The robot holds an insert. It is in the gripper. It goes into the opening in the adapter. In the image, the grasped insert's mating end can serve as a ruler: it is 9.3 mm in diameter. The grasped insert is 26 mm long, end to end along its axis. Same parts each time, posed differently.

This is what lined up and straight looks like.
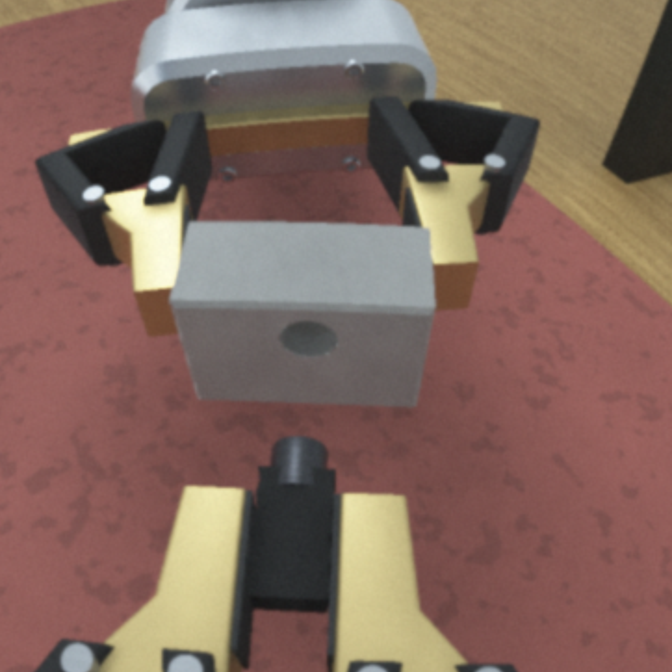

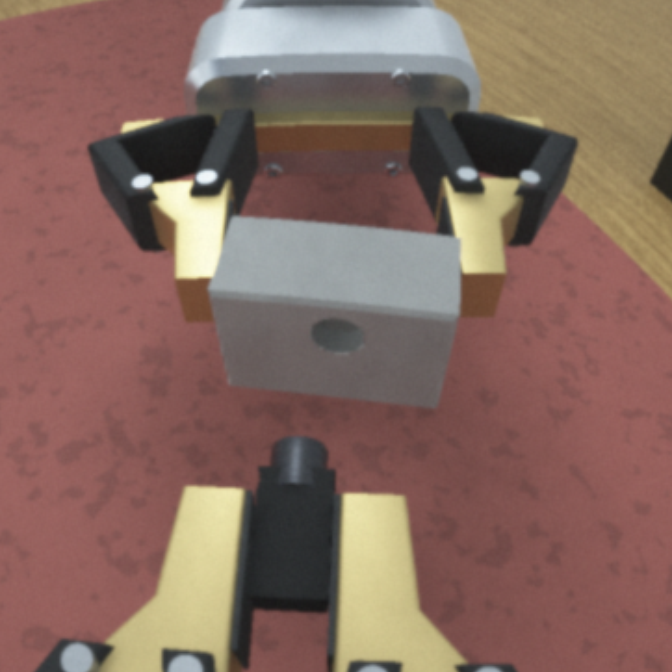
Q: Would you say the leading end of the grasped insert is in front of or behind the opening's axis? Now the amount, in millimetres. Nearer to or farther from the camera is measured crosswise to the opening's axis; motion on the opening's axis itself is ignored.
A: in front, 4.4 mm
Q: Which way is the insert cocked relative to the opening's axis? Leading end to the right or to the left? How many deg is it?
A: left, 5°
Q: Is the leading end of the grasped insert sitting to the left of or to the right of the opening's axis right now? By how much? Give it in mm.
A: left, 3.2 mm
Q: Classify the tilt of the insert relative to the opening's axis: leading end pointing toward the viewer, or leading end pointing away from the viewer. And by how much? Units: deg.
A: away, 1°

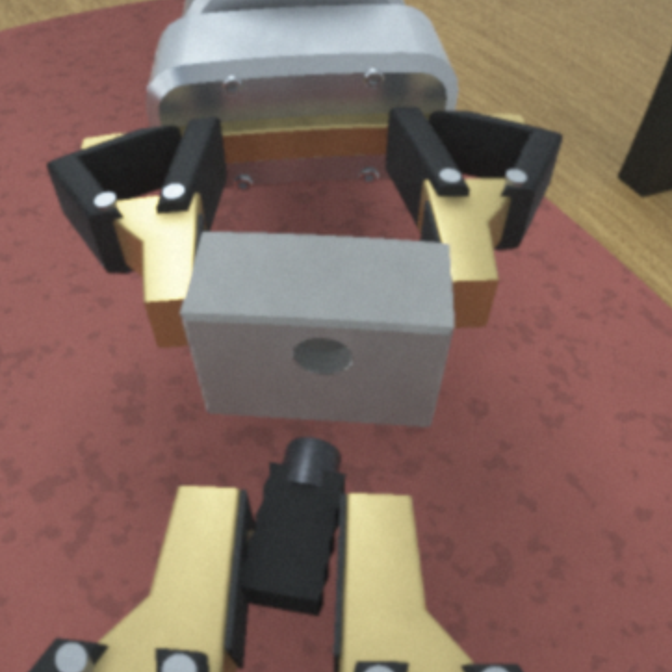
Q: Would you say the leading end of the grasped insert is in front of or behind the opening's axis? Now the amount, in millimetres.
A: behind, 1.6 mm
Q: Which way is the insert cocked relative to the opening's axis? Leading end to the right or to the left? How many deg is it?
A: right, 6°
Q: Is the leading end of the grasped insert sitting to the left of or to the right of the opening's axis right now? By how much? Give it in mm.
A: right, 0.1 mm
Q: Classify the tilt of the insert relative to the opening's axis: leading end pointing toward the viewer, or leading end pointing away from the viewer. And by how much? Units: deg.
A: away, 2°

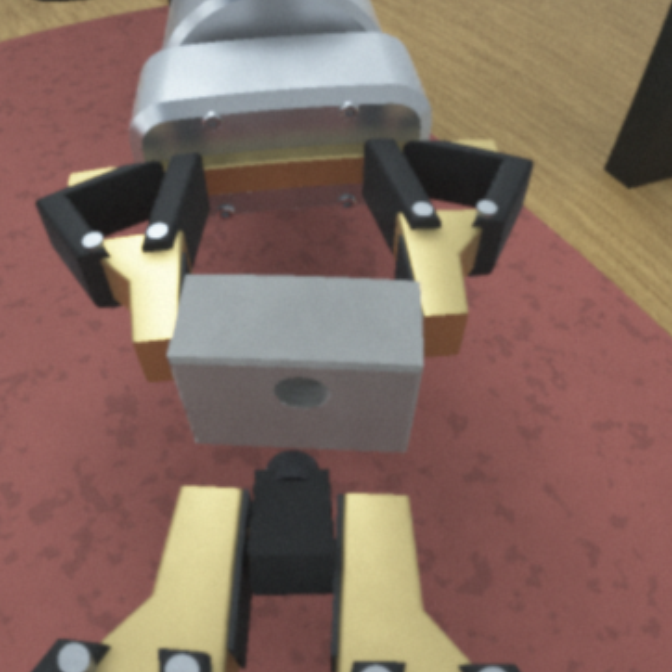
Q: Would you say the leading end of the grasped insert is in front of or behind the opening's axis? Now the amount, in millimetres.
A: in front, 3.6 mm
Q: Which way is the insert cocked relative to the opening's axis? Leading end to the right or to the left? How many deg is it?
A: left, 2°
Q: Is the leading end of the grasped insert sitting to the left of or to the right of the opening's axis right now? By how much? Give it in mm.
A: left, 0.4 mm
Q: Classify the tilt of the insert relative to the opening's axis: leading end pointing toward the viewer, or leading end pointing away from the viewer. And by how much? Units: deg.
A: away, 30°

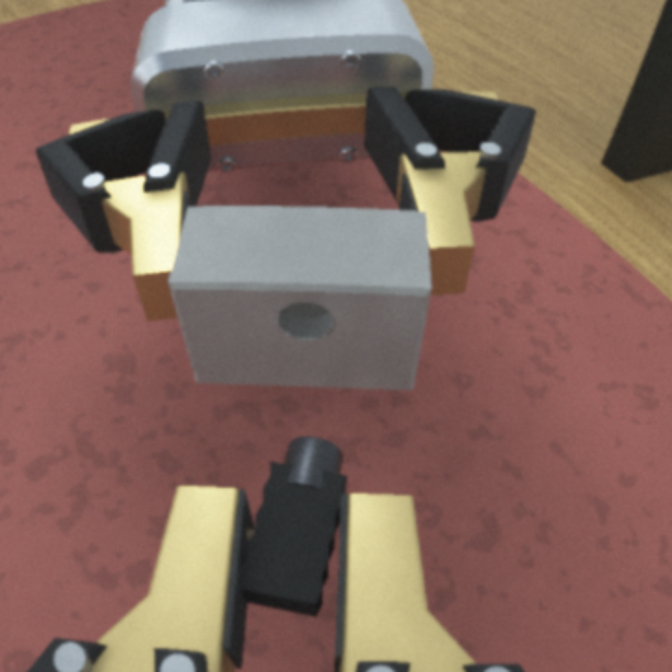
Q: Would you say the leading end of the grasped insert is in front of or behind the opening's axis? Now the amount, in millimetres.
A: behind, 0.7 mm
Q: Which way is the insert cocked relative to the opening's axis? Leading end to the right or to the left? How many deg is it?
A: right, 9°
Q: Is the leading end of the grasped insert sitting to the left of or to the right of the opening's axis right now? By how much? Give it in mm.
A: right, 3.3 mm
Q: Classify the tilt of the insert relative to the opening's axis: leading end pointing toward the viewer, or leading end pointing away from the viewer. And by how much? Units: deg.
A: toward, 1°

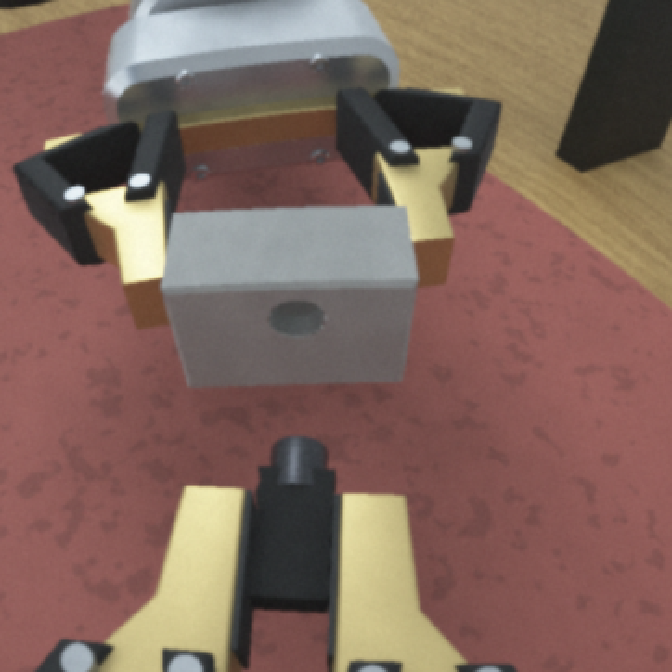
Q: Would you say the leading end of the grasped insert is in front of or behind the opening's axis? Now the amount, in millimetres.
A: in front, 0.4 mm
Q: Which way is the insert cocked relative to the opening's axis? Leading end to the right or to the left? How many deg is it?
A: right, 5°
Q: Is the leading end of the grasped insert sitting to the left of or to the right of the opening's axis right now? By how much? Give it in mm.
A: right, 0.3 mm
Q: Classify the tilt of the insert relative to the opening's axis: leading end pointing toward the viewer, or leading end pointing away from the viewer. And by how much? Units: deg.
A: toward, 1°

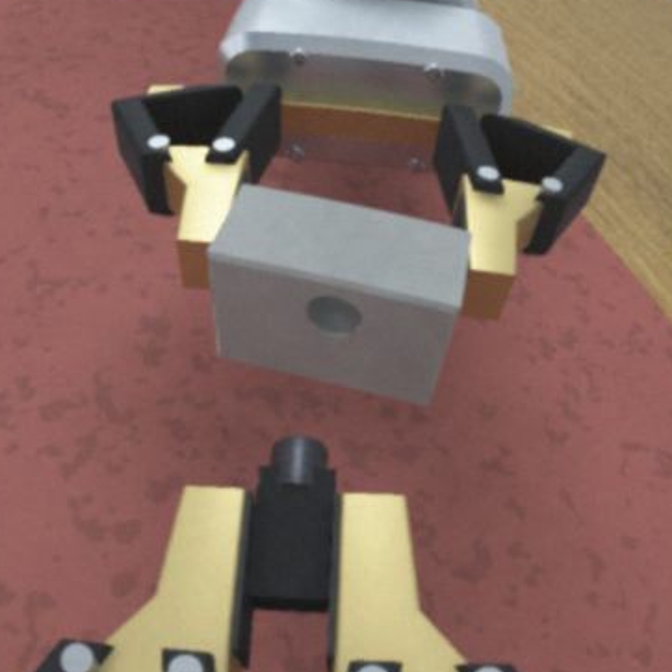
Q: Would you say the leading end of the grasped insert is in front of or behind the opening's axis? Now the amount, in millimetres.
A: behind, 1.3 mm
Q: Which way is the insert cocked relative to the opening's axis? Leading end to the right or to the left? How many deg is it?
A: left, 11°
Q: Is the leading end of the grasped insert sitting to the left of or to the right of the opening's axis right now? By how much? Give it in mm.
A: right, 1.5 mm

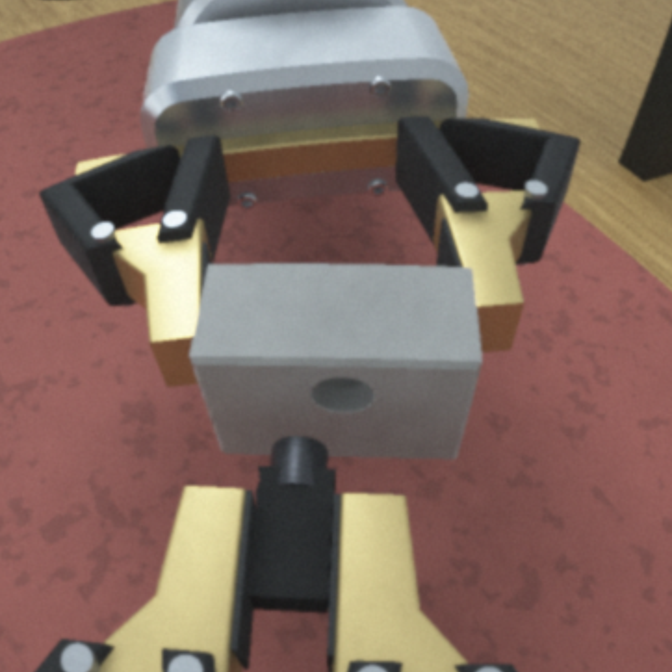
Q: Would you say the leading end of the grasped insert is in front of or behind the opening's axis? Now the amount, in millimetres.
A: behind, 3.4 mm
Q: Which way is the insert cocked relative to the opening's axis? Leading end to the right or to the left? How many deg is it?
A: 0°
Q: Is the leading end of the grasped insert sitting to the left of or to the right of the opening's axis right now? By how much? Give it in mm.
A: left, 6.5 mm
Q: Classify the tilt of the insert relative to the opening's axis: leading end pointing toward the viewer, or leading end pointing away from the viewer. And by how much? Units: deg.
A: 0°
